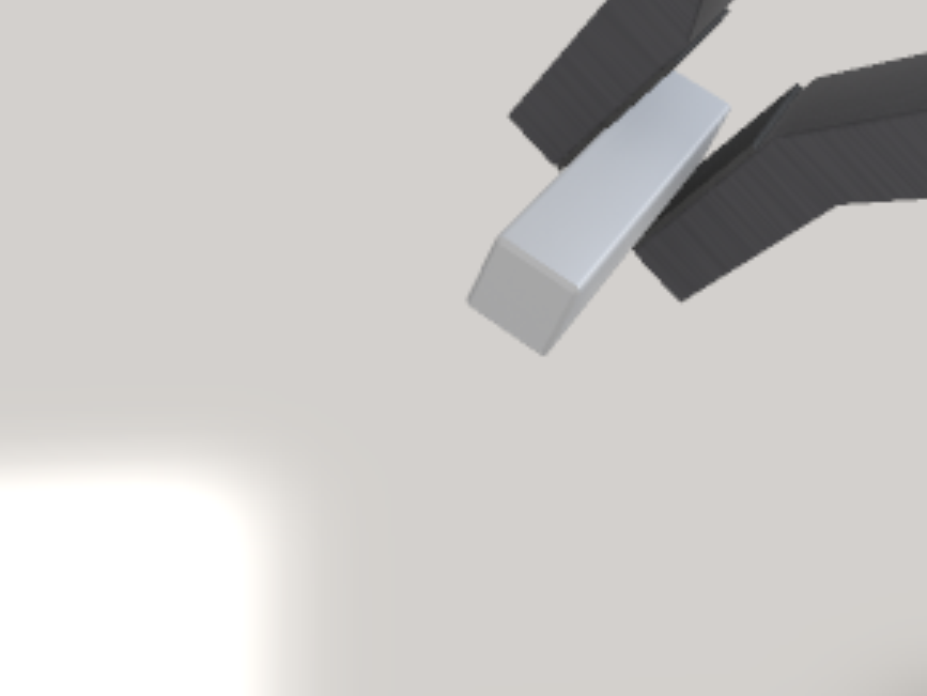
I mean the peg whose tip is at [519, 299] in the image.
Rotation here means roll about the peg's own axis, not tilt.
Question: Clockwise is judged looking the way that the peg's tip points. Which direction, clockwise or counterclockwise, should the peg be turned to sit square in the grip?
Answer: Counterclockwise
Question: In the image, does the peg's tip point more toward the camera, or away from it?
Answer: Toward
